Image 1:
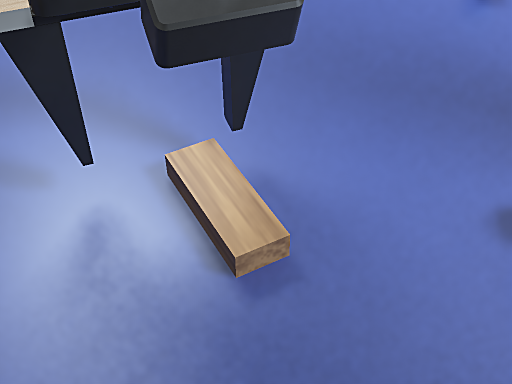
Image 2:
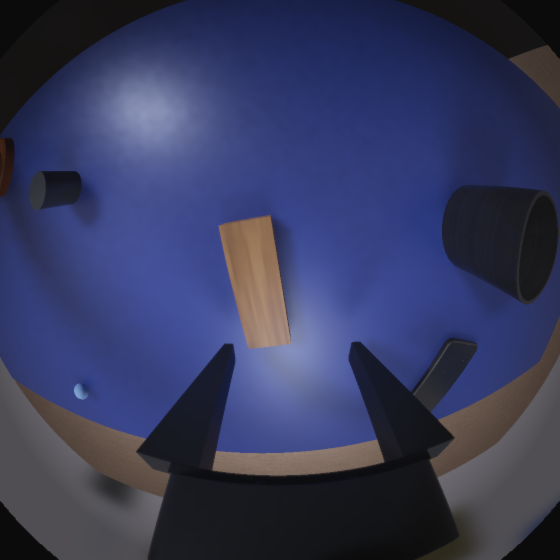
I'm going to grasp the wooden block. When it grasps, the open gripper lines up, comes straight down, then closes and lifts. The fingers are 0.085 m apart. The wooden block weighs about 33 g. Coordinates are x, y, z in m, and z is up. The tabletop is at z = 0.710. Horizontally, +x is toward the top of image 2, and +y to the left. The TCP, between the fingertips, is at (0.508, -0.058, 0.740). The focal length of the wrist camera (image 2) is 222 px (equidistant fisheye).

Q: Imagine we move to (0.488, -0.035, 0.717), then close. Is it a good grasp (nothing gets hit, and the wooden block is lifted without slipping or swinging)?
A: No
